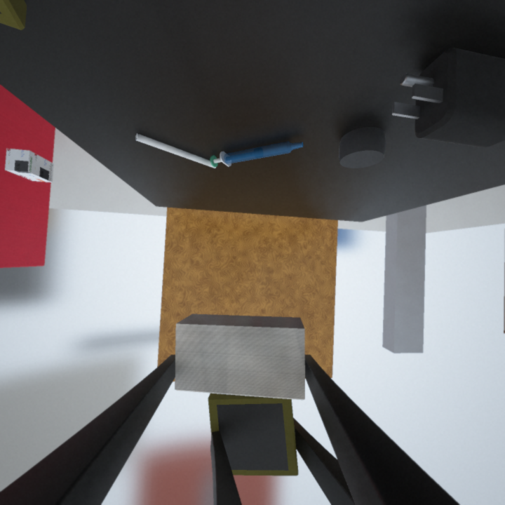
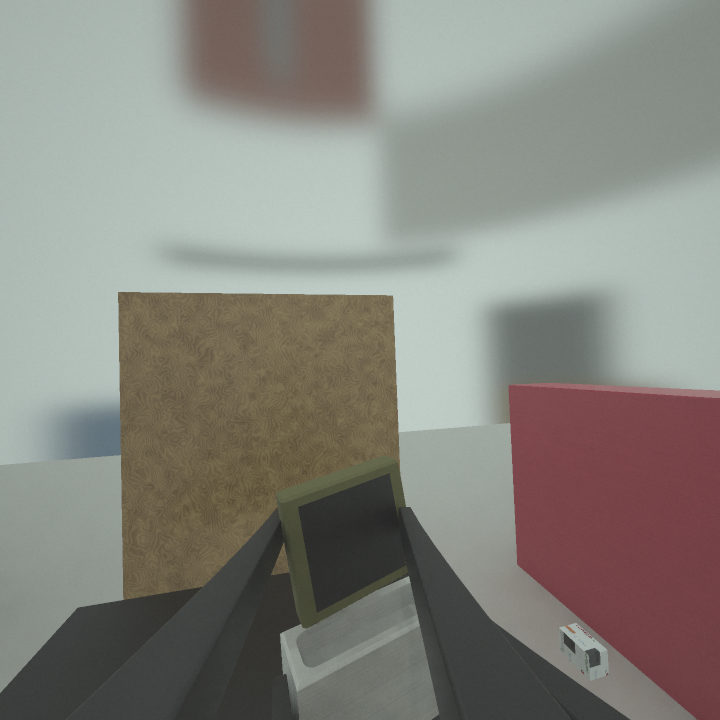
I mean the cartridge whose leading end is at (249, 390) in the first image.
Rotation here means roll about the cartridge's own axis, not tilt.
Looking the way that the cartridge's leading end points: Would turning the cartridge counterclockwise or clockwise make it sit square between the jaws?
Clockwise
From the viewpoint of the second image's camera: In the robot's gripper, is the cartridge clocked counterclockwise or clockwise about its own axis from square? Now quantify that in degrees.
26° counterclockwise
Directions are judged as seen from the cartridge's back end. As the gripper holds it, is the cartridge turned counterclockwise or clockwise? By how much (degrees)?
26° counterclockwise
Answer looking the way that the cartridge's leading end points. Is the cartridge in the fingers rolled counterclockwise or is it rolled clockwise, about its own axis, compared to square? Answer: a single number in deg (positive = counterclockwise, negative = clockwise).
+26
